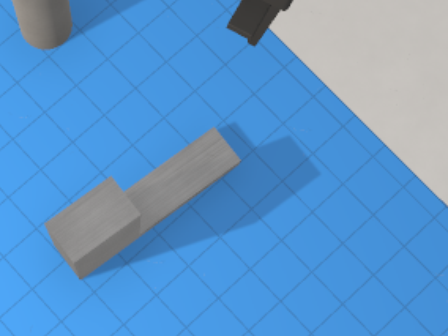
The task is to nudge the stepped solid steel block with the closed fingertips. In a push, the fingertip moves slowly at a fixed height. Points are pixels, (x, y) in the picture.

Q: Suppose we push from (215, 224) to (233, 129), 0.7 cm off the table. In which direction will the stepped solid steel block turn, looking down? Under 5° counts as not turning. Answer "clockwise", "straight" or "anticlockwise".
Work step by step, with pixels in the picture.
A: In the picture, it goes mostly up.
The center of mass is at (111, 220). Projected to the push's height, it's at (112, 228).
The push's line passes right of the center of mass.
Pushing up, right of the center of mass, turns it counterclockwise.
Answer: anticlockwise
